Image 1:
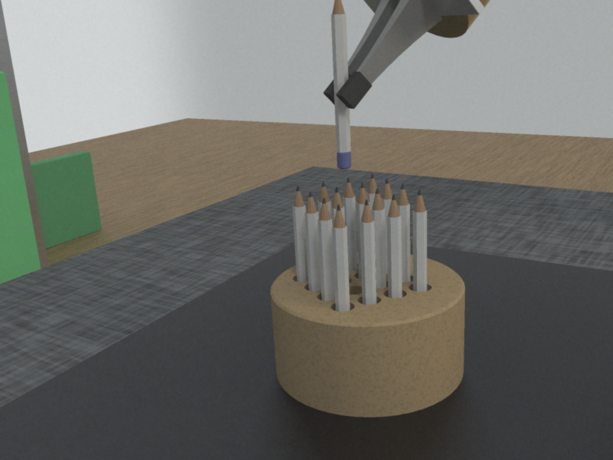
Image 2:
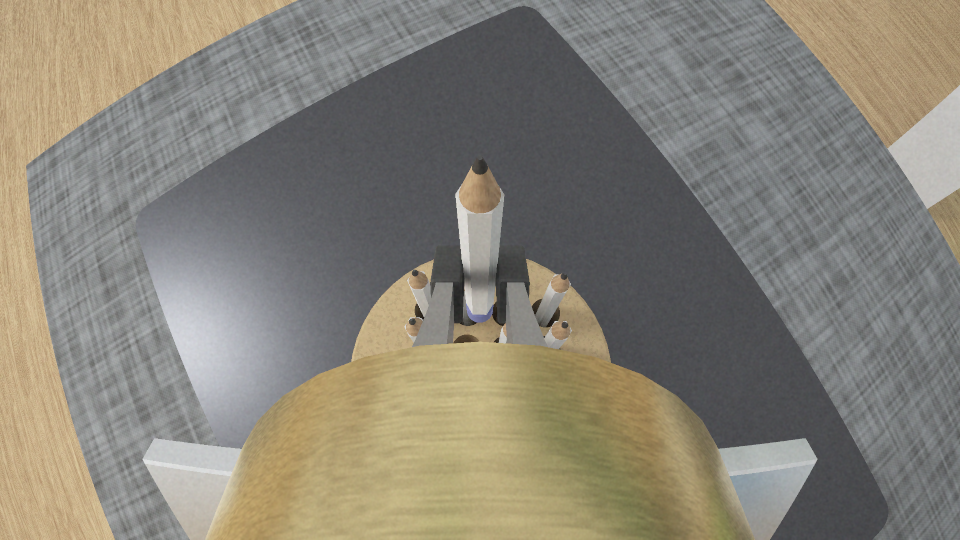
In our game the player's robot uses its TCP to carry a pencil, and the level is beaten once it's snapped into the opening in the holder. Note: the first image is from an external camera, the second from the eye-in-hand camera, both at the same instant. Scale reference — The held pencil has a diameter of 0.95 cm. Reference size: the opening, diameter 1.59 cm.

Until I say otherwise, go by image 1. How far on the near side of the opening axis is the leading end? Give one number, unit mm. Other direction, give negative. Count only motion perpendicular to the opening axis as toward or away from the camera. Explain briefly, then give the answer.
Leading end at x=344, y=167, opening at x=354, y=290
Gap along the axis ≈ 86.4 mm
Pushed straight in, it lands at x=348, y=287
Its miss has a component of 3.0 px to the far side
Scale that way ≈ 0.55 px/mm
Offset = 3.0 / 0.55 = 5.5 mm
Answer: -5.5
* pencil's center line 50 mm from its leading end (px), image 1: x=341, y=92
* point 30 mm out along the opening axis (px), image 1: x=353, y=249
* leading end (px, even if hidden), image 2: x=479, y=310
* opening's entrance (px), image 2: x=466, y=349
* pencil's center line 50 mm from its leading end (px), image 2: x=479, y=269
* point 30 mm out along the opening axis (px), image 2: x=465, y=339
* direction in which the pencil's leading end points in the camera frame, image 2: [0.00, 0.30, 0.95]
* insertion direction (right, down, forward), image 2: [0.00, 0.30, 0.95]
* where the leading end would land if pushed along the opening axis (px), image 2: x=479, y=348
